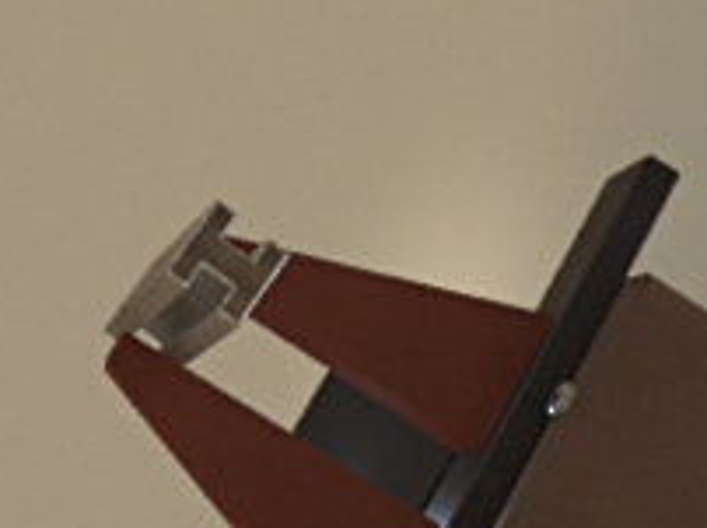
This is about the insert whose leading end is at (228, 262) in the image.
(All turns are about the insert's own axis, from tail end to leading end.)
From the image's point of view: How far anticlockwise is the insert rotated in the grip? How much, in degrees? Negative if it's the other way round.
-5
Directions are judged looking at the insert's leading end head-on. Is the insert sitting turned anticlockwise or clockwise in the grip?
clockwise
